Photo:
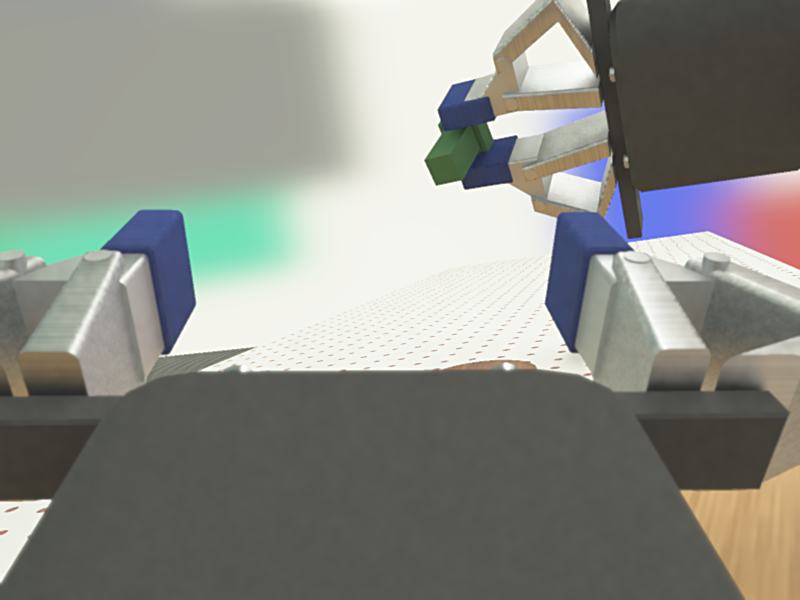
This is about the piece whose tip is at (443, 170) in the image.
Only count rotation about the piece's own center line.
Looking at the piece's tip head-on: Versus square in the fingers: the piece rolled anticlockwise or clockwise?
anticlockwise
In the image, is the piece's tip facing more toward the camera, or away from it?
toward
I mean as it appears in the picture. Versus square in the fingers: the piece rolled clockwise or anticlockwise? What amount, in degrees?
anticlockwise, 5°
